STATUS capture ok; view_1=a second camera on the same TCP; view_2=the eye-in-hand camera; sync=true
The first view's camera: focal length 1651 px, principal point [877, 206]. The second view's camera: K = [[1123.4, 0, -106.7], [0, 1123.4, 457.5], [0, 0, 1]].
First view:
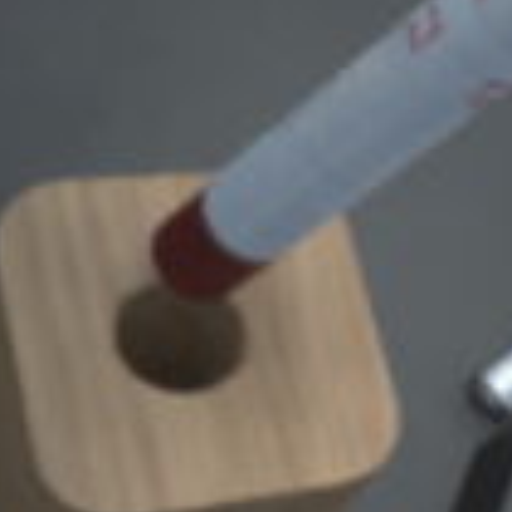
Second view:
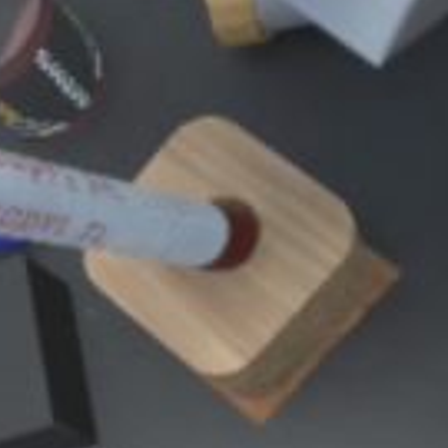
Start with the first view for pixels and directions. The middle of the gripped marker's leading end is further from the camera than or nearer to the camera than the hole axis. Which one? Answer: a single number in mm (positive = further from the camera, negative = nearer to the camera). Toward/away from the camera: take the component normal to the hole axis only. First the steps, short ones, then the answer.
The first view: leading end at [192, 261], hole at [181, 334]
The second view: leading end at [230, 240], hole at [220, 233]
Let g be the gap along the axis, d the offset away from the first view's camera, and s the offset to the right in the first view
s ≈ -2.4 mm
In the first view it looks 8.2 mm out along the axis: 0.49 g + 0.87 d + 0.01 s = 8.2
In the second view it looks -2.3 mm out along the axis: 0.32 g - 0.89 d + 0.33 s = -2.3
Solving: g = 8.4 mm, d = 4.7 mm
Answer: 4.7
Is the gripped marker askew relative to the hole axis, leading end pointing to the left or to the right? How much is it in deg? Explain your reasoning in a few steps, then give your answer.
Leading end at [192, 261]
50 mm back along its center line: [443, 64]
If it were straight, that would be at [309, 8]
The difference has a component of 146.6 px to the right
At about 10.62 px/mm, that's 146.6 / 10.62 = 13.8 mm
Its tail end leans asin(13.8 / 50) = 16° that way, so its leading end points to the left
Answer: left, 16°
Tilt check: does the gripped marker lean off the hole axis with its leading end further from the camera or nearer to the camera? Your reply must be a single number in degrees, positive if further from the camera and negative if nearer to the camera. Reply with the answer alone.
-3
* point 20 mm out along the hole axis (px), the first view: [221, 251]
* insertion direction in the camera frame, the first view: [-0.51, 0.51, 0.69]
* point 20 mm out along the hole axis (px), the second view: [198, 206]
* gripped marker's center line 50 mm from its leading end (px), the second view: [88, 211]
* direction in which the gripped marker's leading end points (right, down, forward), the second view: [0.67, -0.05, 0.74]
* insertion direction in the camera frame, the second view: [0.46, 0.07, 0.88]
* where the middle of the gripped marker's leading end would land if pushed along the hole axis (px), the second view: [238, 251]
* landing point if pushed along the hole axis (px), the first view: [177, 294]
